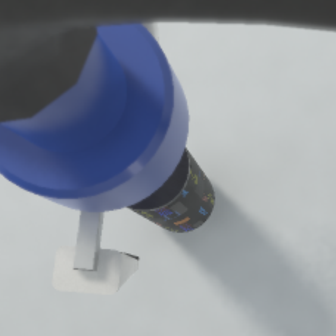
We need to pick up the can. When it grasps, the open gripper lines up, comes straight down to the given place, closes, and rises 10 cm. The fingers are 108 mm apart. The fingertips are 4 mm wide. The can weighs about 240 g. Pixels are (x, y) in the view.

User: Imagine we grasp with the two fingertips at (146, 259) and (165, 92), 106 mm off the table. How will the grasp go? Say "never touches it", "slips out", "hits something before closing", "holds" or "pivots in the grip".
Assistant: holds
